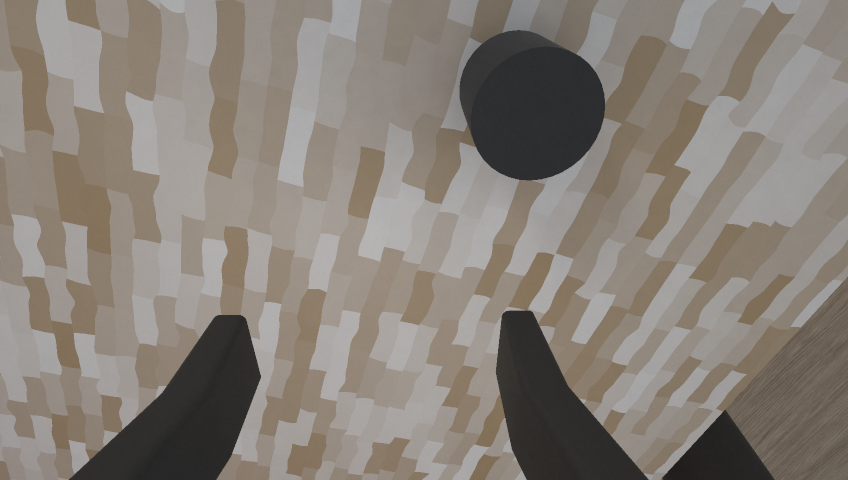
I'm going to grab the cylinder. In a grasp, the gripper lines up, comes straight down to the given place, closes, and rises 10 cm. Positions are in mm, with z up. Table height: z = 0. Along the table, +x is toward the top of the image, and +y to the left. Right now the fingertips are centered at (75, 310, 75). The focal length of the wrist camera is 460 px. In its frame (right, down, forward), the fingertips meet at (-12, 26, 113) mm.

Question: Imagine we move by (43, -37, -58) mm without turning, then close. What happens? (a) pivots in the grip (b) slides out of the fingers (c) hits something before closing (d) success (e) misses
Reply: d

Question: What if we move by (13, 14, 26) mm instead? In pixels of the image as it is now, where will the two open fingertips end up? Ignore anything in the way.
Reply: (116, 402) and (448, 396)

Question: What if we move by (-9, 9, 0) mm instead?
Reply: (226, 377) and (461, 372)
